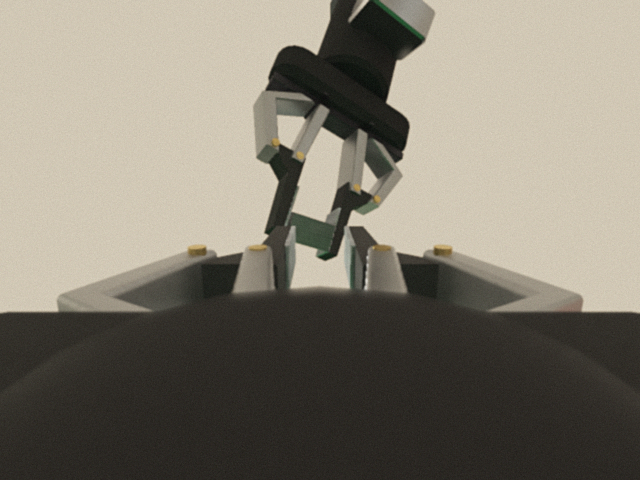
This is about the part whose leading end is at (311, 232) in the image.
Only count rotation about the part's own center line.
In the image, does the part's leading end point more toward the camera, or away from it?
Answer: toward
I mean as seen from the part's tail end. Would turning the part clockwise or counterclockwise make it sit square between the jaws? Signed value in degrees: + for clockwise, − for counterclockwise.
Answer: -8
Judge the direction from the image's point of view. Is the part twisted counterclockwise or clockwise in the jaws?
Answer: counterclockwise
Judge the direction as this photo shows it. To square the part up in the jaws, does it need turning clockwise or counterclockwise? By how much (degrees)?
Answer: 8° clockwise
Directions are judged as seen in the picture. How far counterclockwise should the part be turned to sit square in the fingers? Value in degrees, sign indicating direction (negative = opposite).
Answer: -8
